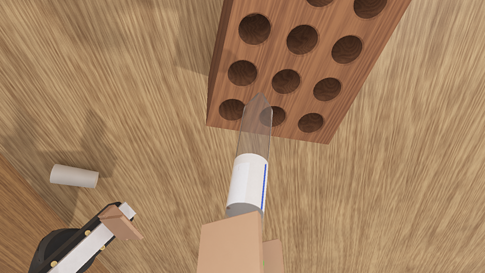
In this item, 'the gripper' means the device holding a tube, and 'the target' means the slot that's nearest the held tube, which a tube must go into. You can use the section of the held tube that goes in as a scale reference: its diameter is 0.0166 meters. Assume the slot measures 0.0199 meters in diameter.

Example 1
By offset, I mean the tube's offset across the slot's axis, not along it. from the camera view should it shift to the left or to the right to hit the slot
to the left
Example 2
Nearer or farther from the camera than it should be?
nearer
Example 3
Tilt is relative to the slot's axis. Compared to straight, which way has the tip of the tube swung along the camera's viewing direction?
Toward the camera
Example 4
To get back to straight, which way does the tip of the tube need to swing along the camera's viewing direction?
Away from the camera
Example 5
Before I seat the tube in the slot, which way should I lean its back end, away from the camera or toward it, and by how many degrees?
Toward the camera, by 4 degrees.
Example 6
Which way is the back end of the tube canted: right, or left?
It's canted left.
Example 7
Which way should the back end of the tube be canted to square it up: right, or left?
It should be canted right.
